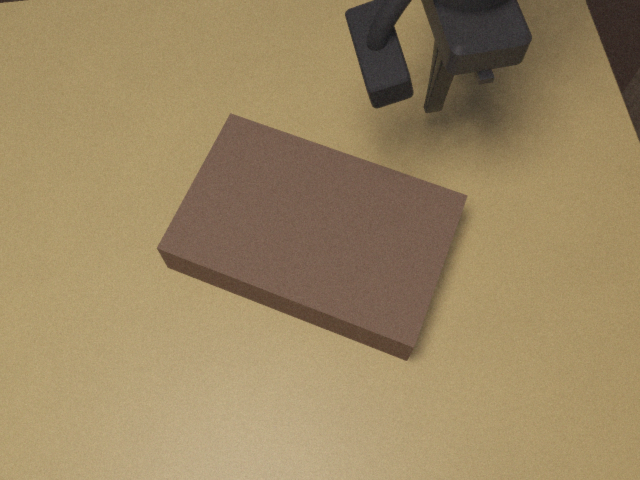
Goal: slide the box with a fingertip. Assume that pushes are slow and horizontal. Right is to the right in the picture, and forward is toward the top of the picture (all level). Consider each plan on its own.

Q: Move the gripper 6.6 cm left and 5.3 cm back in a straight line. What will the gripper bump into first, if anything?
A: Nothing

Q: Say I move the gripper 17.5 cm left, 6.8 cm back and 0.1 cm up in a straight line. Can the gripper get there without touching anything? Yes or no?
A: Yes

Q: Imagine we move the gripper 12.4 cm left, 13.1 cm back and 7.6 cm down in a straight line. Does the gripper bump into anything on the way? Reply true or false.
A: true

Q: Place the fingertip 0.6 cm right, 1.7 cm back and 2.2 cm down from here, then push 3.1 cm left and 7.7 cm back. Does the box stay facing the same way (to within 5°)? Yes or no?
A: No

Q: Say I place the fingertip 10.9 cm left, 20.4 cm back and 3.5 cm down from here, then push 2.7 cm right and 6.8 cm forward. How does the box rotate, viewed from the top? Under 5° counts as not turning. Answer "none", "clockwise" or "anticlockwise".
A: anticlockwise

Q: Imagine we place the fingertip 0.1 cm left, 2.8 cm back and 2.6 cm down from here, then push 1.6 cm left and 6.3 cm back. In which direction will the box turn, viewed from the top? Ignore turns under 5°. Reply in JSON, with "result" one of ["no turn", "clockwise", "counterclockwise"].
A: {"result": "clockwise"}

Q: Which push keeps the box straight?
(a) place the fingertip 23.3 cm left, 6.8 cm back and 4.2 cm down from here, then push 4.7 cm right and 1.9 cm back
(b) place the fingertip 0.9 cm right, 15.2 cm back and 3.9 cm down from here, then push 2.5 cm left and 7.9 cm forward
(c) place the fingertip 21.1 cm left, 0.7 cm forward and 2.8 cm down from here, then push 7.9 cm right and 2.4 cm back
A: (a)

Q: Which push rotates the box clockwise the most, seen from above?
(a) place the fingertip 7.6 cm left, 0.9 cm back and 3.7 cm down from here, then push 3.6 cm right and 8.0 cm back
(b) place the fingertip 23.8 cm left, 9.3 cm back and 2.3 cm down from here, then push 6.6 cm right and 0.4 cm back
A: (a)

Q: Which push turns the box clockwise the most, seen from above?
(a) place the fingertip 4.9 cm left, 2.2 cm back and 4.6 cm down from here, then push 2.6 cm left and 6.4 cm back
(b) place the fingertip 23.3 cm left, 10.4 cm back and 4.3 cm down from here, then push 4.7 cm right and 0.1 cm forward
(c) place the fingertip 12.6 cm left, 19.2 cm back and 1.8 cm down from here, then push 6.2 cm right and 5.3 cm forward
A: (a)

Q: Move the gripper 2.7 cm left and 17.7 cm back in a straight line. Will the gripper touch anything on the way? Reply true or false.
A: false
